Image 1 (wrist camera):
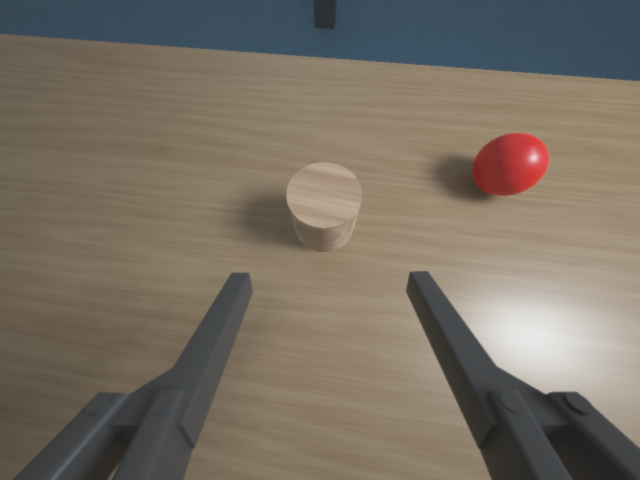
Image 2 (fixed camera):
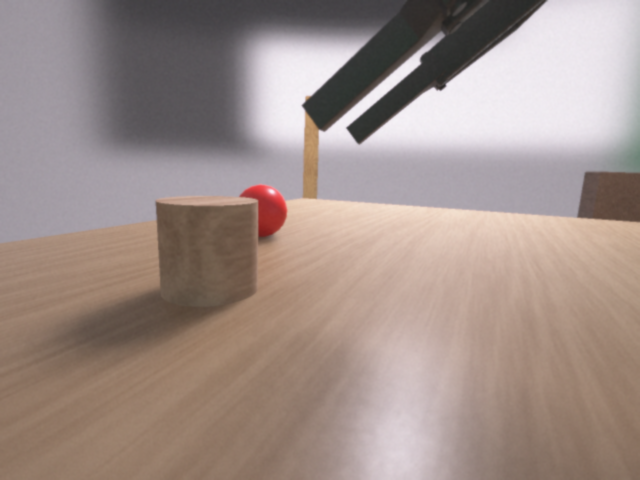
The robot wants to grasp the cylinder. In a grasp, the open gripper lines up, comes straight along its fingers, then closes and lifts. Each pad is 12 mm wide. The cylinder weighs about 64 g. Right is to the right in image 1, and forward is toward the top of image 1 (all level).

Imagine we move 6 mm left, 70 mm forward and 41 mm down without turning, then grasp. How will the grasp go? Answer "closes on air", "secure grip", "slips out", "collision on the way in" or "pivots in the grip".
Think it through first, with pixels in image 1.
Open fingertips: (268, 196) and (366, 195)
Their height above the table: 46 mm
Way in: clear.
The fingers overlap it by 14 mm from their tips.
Width at the pads: 51 mm
Once gripped, the pads press on it head-on.
Weight: about 64 g
Center of mass: (324, 210)
The pads can hold that.
Answer: secure grip

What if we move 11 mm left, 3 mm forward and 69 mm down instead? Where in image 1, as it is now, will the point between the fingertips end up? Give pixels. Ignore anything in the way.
(311, 297)

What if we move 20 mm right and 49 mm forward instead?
(366, 187)

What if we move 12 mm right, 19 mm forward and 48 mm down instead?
(345, 268)

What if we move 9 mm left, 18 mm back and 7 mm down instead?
(308, 325)

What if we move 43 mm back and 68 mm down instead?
(327, 370)

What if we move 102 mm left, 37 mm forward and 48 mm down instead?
(178, 242)

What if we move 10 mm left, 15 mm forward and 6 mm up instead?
(306, 246)
